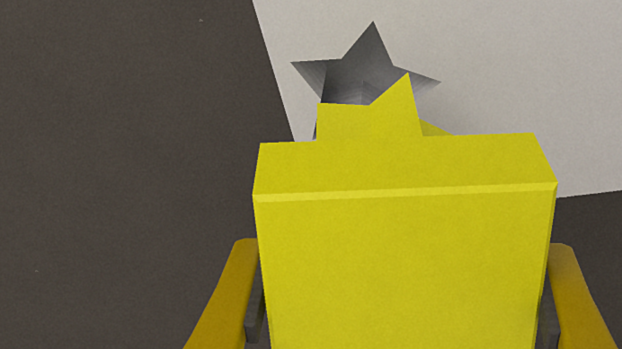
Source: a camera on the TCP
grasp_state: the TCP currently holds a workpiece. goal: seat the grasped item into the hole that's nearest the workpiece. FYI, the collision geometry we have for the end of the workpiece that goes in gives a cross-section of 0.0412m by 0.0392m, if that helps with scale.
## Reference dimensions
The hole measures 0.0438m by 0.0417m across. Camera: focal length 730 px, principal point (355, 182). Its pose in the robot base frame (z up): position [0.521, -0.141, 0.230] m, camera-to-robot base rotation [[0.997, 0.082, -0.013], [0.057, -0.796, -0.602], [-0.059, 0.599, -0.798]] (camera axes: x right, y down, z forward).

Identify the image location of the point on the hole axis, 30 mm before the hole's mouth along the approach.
(357, 151)

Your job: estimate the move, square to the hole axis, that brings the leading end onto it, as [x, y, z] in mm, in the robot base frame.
[-6.7, 4.9, 0.0]

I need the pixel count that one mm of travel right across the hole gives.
3.4

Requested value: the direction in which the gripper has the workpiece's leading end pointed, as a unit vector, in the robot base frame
[-0.09, -0.08, -0.99]

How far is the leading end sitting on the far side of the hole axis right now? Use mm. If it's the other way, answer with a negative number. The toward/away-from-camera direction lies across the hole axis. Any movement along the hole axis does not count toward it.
5

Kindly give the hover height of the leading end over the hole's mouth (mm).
17

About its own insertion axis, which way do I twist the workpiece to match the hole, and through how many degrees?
Counterclockwise, through 10 degrees.

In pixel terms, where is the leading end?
(383, 141)

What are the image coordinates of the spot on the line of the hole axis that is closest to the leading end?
(359, 124)

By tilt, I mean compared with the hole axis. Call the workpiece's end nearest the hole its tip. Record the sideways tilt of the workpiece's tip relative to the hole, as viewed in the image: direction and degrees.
Left, 5°

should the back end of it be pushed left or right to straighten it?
left

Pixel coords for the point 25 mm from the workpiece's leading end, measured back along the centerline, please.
(389, 191)

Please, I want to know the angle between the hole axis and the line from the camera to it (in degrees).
30

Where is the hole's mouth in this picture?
(363, 93)

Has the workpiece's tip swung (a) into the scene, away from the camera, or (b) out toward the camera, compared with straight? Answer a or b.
a

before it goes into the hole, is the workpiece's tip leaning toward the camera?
no
